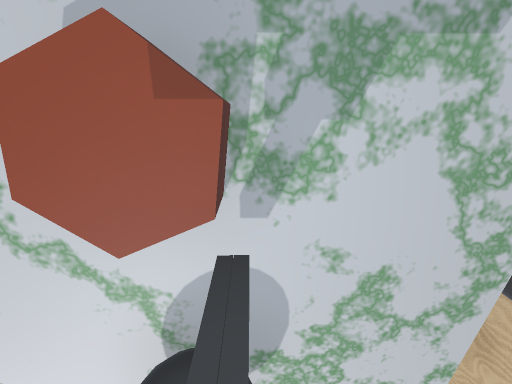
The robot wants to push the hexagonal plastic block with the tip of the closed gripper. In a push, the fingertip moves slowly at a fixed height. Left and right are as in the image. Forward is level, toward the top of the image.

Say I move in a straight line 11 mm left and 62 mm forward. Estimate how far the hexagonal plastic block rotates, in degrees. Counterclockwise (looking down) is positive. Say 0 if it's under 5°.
36

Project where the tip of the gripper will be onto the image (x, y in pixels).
[199, 123]

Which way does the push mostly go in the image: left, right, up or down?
up

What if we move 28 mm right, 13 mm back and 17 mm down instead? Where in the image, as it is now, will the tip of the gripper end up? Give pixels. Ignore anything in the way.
[289, 267]

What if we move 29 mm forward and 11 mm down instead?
[233, 197]

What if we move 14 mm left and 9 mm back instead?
[204, 283]

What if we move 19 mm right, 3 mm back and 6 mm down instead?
[275, 263]

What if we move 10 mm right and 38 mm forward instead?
[256, 184]
